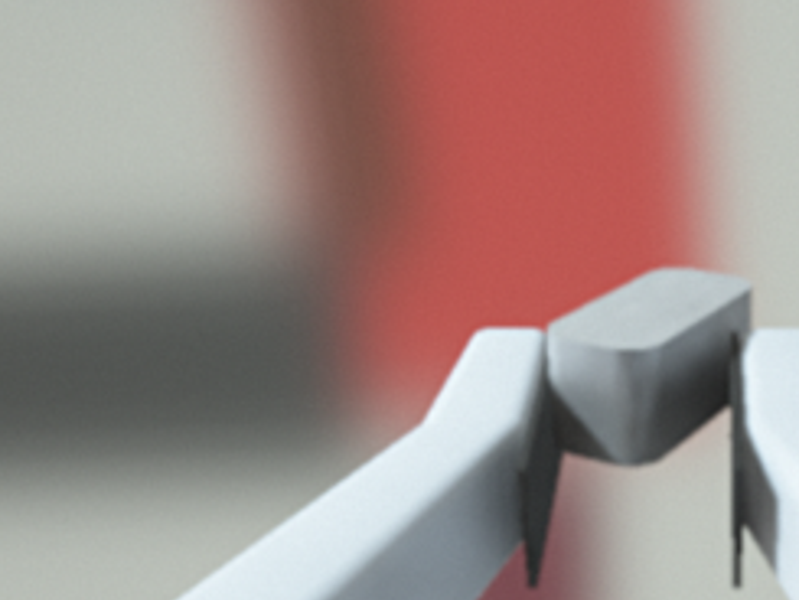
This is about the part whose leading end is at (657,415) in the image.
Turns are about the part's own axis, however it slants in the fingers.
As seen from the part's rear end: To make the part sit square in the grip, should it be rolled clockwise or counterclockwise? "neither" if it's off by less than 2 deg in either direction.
Counterclockwise
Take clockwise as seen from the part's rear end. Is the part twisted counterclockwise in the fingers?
No
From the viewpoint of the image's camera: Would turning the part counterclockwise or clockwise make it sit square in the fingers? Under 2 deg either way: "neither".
Counterclockwise
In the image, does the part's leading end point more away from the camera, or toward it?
Away
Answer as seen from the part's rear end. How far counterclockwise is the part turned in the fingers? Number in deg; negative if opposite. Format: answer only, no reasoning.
-27.0
